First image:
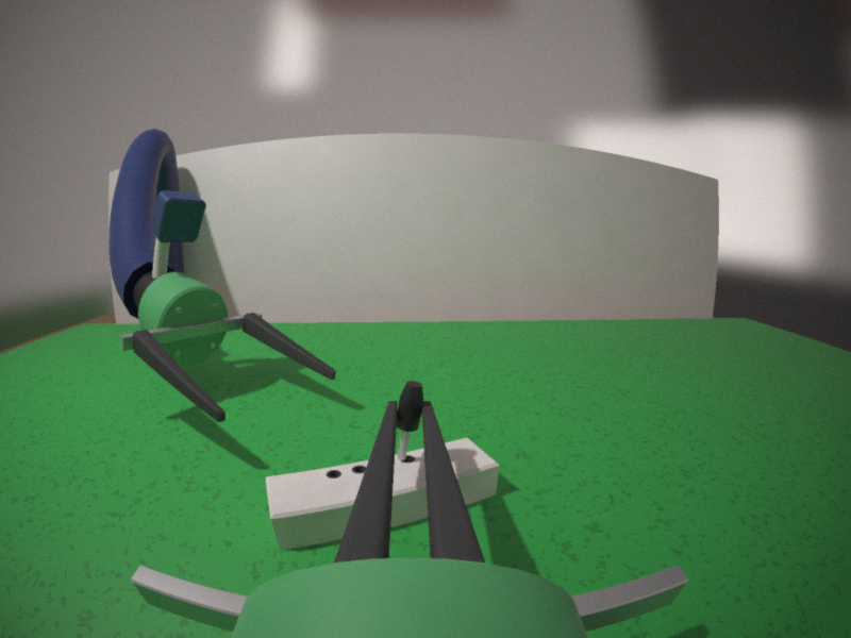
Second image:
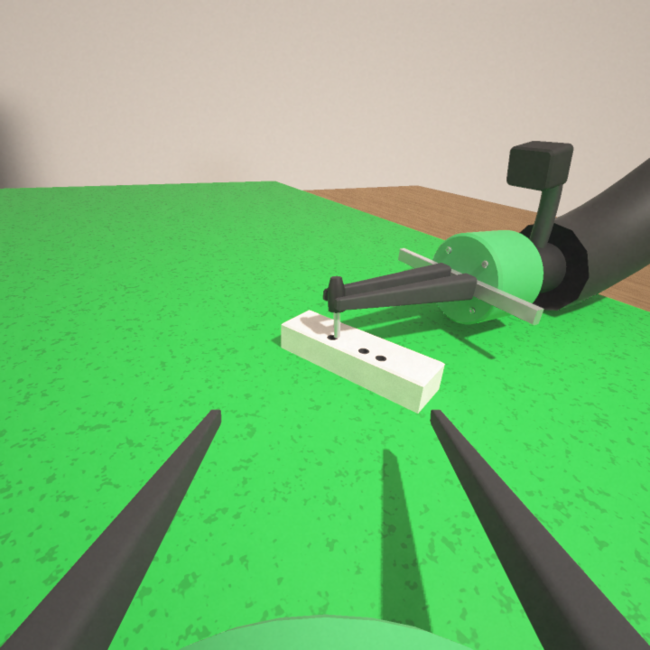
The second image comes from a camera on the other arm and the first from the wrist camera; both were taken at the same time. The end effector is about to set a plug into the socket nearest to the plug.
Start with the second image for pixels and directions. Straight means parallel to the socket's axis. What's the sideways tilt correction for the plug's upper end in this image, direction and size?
Right, 5°

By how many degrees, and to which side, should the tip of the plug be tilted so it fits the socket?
5° to the left

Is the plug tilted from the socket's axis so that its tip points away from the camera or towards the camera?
Towards

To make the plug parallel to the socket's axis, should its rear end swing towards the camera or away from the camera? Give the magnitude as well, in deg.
Towards, 7°

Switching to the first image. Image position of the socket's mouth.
(407, 459)

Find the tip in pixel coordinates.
(401, 458)

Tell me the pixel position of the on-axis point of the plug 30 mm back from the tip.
(411, 402)

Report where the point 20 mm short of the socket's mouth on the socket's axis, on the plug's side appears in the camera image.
(407, 422)

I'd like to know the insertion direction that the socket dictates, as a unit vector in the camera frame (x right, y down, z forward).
[0.00, 0.98, 0.20]

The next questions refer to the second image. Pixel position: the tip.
(337, 337)

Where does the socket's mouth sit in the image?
(332, 337)

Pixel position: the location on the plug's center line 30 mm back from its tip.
(336, 291)

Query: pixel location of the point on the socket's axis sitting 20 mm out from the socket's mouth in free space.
(334, 309)

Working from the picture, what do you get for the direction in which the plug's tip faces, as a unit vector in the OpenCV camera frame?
[0.03, 0.94, 0.34]

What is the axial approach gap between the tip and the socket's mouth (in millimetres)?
1.4 mm

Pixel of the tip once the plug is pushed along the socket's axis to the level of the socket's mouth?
(337, 339)

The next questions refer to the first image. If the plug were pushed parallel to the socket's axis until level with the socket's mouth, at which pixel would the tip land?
(401, 461)

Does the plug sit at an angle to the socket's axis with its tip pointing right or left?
Left

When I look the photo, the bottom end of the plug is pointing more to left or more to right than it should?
left
